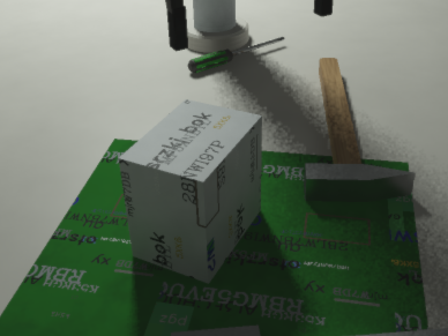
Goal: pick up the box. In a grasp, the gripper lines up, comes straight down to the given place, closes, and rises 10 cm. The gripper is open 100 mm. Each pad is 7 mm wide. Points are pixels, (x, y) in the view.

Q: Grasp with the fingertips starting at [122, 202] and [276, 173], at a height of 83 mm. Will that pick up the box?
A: No
